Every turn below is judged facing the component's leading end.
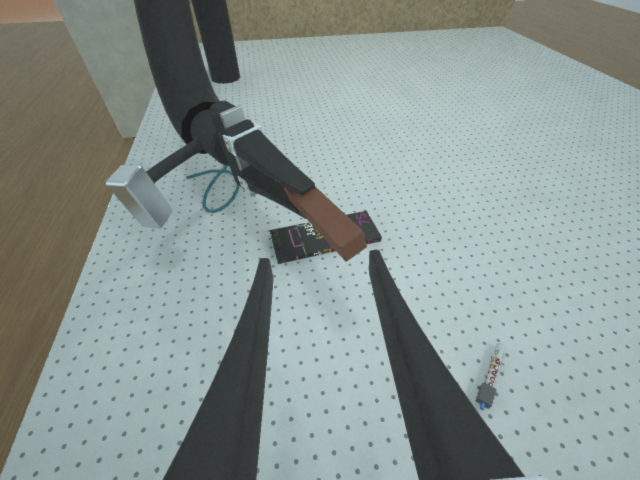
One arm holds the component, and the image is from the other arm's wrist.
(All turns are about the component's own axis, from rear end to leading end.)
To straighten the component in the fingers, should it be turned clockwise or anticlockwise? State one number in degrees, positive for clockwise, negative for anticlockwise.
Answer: 10
